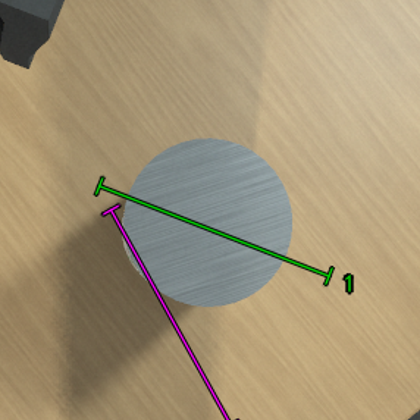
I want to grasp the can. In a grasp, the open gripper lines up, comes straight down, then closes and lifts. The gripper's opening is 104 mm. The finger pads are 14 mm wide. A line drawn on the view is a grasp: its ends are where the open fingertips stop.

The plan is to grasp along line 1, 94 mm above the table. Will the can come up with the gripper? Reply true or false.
true
